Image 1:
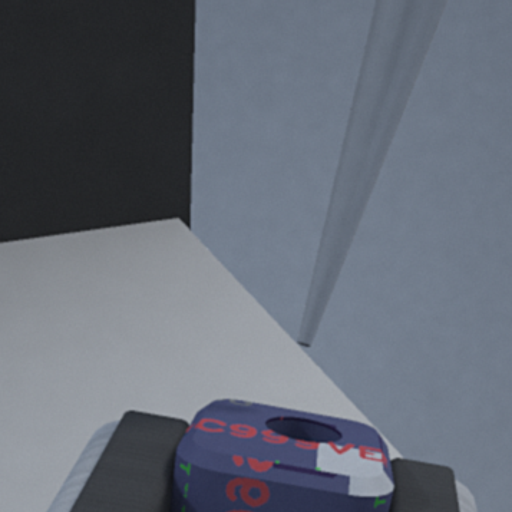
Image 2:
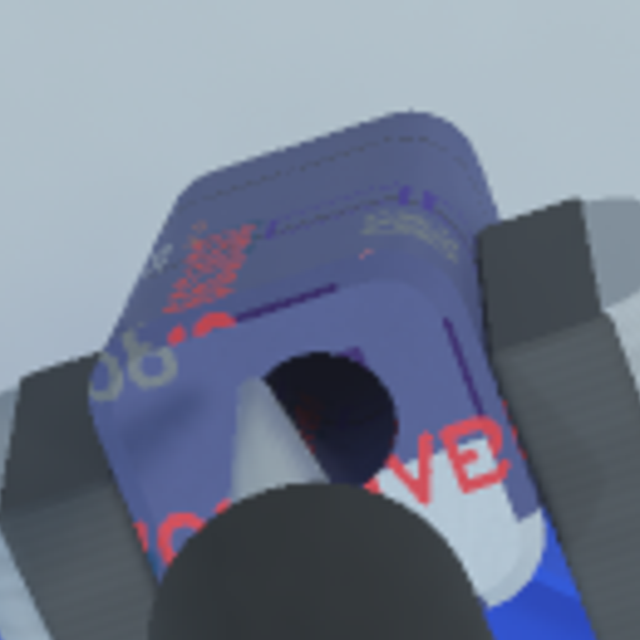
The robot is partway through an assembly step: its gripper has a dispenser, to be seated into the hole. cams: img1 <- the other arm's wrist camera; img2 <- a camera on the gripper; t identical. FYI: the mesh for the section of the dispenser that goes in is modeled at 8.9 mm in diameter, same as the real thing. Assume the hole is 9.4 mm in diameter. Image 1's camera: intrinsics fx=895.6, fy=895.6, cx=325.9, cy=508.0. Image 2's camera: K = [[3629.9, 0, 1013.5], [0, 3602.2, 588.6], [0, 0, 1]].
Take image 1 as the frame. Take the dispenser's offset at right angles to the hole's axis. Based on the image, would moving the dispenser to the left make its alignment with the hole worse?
Yes
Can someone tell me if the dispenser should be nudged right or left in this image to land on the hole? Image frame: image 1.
It should be nudged right.
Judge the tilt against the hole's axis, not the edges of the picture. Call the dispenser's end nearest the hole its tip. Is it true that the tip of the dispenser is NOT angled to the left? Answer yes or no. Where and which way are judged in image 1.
no
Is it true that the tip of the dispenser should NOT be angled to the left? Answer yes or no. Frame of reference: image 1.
yes
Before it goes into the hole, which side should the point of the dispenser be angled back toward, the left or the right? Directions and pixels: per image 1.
It should be angled back toward the right.
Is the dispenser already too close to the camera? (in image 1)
No
